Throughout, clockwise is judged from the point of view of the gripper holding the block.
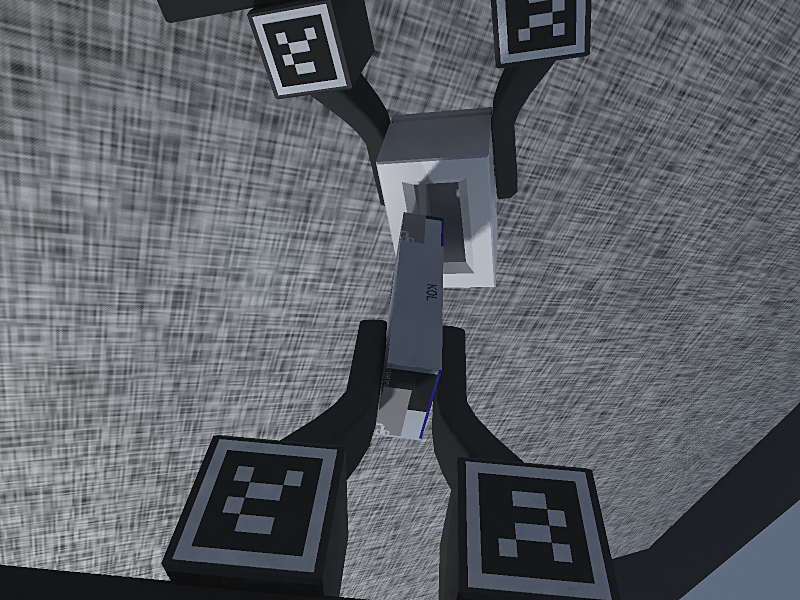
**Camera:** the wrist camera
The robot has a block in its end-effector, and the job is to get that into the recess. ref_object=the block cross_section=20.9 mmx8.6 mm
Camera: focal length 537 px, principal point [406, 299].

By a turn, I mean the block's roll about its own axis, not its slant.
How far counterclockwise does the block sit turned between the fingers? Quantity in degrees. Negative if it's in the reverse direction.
-5
